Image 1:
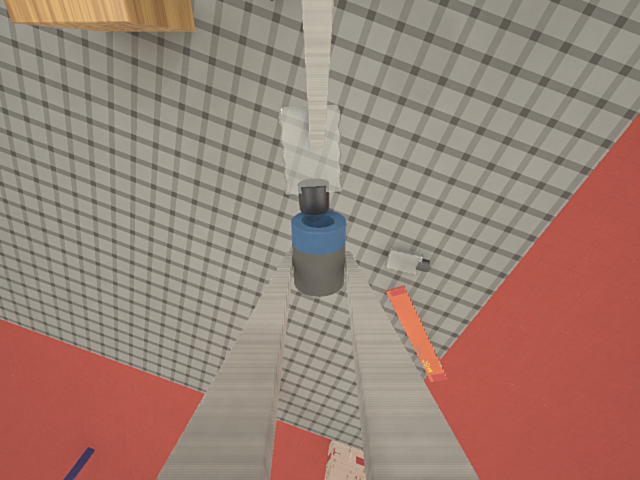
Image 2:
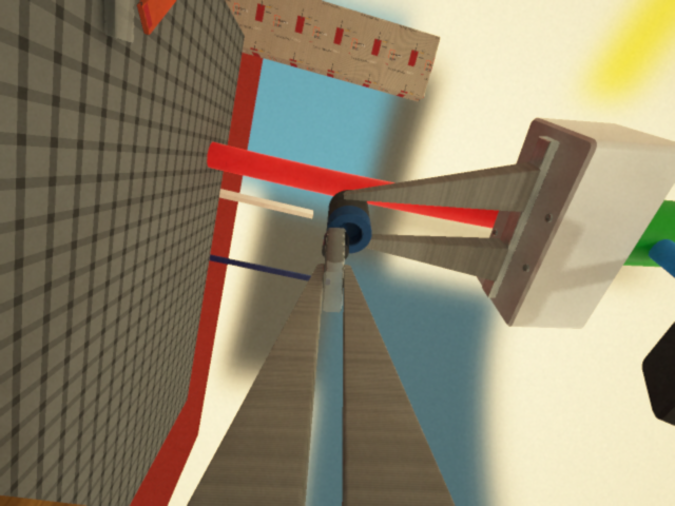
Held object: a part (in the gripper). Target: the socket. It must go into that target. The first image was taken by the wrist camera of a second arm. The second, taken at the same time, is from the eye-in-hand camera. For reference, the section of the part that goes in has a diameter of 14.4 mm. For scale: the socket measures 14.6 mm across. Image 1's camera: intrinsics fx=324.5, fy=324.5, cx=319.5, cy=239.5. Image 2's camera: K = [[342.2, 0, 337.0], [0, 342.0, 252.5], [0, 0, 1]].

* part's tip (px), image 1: (314, 209)
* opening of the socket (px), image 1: (318, 220)
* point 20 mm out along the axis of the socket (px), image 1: (318, 178)
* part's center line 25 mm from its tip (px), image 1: (311, 156)
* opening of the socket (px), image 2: (349, 234)
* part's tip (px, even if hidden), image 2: (336, 238)
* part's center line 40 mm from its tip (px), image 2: (333, 284)
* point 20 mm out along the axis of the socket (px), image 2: (349, 253)
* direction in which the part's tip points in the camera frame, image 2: [0.03, -0.57, 0.82]
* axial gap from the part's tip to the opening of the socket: 2 mm
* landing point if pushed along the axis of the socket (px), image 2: (336, 236)
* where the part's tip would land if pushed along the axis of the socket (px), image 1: (314, 213)
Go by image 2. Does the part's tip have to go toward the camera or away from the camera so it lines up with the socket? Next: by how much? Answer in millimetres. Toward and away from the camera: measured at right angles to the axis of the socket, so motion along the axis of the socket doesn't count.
toward, 1 mm
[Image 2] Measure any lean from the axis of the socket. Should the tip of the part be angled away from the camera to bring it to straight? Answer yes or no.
yes
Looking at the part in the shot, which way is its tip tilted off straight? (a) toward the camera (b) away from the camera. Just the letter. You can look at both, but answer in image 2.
a
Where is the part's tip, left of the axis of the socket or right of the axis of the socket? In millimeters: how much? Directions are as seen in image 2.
left, 7 mm
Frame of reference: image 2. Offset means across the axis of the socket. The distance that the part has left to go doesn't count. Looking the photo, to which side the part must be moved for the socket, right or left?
Right
